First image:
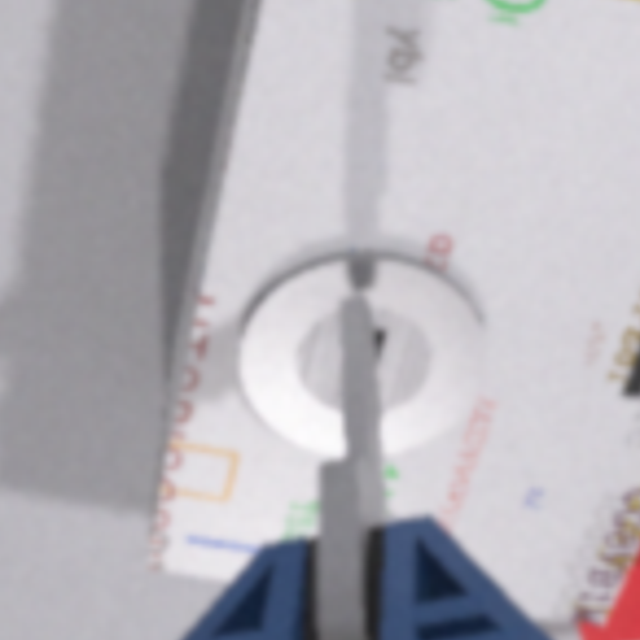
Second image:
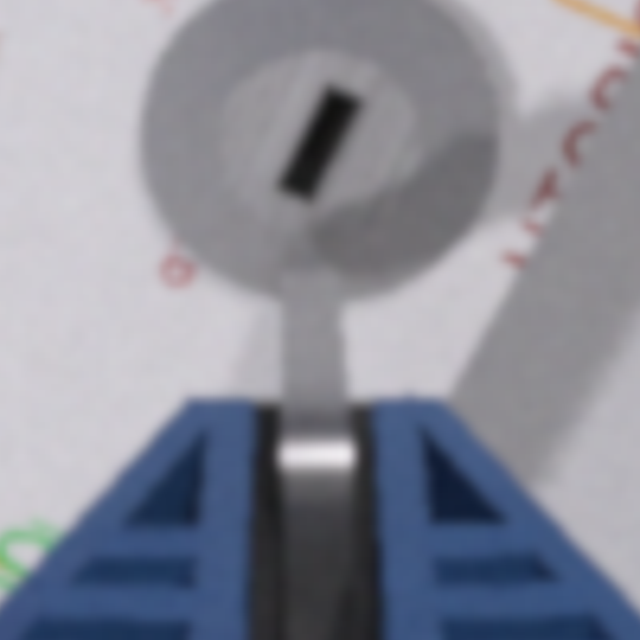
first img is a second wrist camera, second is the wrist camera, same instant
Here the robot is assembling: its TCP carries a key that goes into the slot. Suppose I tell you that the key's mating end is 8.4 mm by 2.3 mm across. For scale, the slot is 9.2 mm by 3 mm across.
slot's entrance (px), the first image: (363, 362)
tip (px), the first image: (359, 309)
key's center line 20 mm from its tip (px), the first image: (365, 448)
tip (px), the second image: (301, 258)
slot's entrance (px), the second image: (319, 144)
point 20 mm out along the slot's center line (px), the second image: (316, 266)
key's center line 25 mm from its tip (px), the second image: (307, 400)
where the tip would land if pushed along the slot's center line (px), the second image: (301, 246)
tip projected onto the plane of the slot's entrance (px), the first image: (358, 297)

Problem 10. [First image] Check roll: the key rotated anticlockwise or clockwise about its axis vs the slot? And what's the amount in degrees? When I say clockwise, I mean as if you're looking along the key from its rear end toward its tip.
anticlockwise, 25°

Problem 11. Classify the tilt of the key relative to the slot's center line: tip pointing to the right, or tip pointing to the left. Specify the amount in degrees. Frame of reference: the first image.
right, 1°

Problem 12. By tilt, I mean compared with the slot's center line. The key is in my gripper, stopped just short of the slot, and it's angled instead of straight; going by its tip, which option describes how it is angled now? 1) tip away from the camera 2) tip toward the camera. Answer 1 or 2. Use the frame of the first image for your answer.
2

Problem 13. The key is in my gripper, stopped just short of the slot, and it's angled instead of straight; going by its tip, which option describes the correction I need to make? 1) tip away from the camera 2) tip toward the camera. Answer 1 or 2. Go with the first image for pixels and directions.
1

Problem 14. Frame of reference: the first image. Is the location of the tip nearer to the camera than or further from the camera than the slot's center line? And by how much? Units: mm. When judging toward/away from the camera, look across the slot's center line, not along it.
nearer, 8.3 mm

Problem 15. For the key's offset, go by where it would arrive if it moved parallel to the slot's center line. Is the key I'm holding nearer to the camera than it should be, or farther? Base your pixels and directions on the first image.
It's nearer than it should be.

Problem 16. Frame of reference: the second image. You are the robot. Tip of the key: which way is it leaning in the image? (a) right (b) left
b

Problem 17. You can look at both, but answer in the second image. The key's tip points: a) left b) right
a

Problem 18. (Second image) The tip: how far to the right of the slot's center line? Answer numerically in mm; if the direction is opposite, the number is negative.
-1.0
